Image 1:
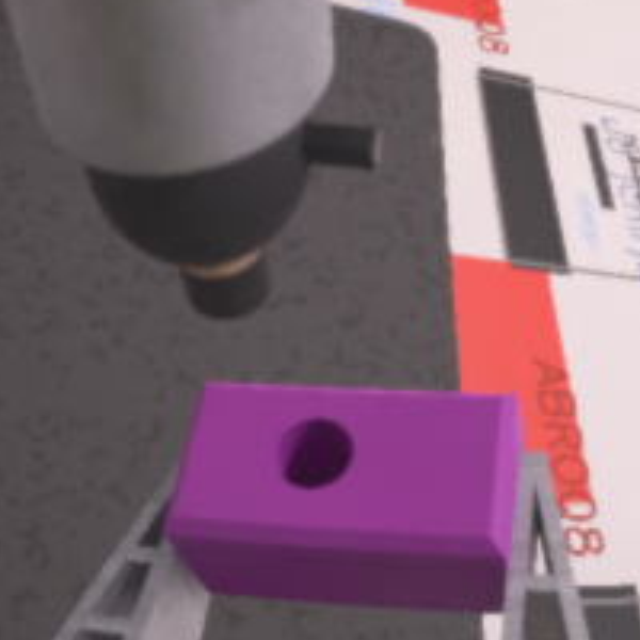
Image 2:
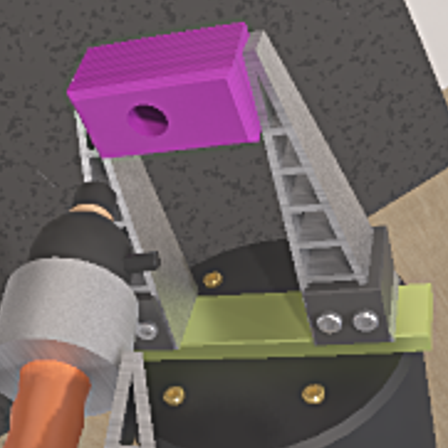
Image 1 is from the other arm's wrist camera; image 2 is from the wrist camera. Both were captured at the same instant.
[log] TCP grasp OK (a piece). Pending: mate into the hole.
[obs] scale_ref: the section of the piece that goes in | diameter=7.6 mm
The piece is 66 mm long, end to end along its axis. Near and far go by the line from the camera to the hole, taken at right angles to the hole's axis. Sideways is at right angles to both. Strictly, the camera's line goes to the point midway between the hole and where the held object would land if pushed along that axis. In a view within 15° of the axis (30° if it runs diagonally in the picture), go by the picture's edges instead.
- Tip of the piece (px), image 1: (229, 286)
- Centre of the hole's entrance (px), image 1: (313, 452)
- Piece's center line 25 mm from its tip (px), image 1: (179, 45)
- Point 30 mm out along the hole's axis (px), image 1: (230, 247)
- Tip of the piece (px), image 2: (96, 196)
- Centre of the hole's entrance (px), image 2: (147, 120)
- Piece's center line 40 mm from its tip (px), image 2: (52, 395)
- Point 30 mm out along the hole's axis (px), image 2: (105, 238)
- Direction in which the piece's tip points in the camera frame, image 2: [0.03, -0.71, 0.70]
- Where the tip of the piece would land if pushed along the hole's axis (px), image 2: (128, 112)
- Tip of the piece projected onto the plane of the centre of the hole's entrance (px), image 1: (289, 429)
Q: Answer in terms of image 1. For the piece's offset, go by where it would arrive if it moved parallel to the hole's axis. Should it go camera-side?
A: Yes.
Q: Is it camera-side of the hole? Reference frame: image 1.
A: No.
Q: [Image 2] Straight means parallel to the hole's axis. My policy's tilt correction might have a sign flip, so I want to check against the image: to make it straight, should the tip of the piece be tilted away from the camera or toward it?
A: The tip should be tilted toward the camera.
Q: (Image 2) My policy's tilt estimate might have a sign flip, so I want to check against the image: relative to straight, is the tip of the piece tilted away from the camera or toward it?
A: The tip is tilted away from the camera.
